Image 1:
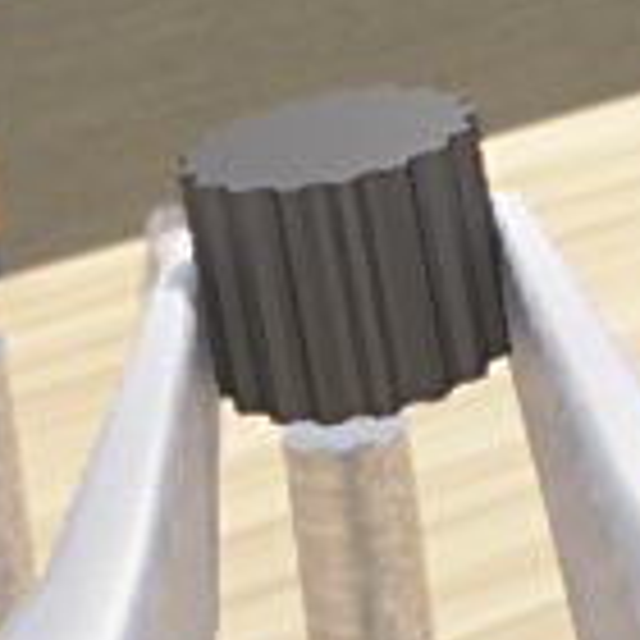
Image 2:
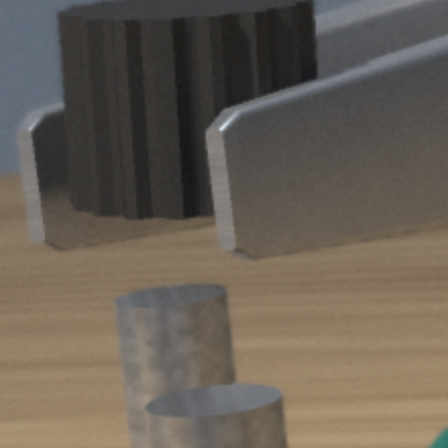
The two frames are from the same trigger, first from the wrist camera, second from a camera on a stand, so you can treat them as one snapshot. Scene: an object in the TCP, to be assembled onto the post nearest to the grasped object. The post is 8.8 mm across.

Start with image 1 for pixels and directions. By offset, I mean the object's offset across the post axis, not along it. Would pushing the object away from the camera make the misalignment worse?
No

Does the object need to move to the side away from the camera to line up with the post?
Yes

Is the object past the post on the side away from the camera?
No

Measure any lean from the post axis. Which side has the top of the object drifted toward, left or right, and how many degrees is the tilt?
Left, 3°

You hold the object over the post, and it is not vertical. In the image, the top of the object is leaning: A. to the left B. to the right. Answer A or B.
A

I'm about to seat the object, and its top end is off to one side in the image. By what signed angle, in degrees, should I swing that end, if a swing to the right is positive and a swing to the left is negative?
3°

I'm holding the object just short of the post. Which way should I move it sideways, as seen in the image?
Left.
